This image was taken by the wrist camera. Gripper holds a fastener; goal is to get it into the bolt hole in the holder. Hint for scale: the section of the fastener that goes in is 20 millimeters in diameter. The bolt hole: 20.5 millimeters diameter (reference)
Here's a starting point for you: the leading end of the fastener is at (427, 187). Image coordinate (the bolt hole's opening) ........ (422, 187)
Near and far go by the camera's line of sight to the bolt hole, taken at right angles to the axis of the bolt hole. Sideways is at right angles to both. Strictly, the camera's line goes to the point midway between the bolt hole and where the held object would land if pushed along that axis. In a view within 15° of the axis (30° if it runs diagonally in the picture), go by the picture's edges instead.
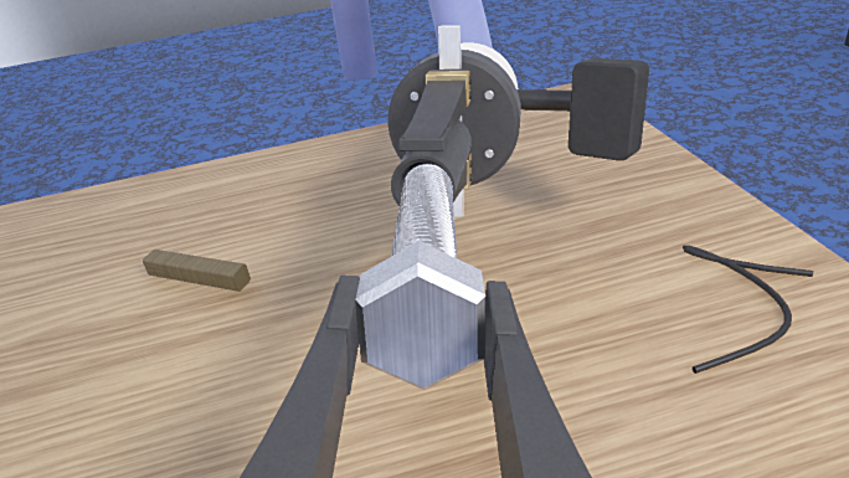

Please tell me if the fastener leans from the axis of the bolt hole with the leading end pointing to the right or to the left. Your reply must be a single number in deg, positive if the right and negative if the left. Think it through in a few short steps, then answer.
Leading end at (427, 187)
50 mm back along its center line: (425, 235)
If it were straight, that would be at (404, 233)
The difference has a component of 19.1 px to the right
At about 3.05 px/mm, that's 19.1 / 3.05 = 6.3 mm
Its back end leans asin(6.3 / 50) = 7° that way, so its leading end points to the left
Answer: -7
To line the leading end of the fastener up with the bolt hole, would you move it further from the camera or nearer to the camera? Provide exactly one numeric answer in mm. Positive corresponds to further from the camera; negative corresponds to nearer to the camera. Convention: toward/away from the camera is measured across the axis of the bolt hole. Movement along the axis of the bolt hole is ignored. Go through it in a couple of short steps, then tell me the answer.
Leading end at (427, 187), bolt hole at (422, 187)
Gap along the axis ≈ 15.7 mm
Pushed straight in, it lands at (432, 175)
Its miss has a component of 14.7 px nearer to the camera
Scale that way ≈ 2.26 px/mm
Offset = 14.7 / 2.26 = 6.5 mm
Answer: 6.5
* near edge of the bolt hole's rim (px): (432, 166)
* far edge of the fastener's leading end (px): (417, 206)
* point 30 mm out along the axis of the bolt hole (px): (410, 211)
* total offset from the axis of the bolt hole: 6.8 mm
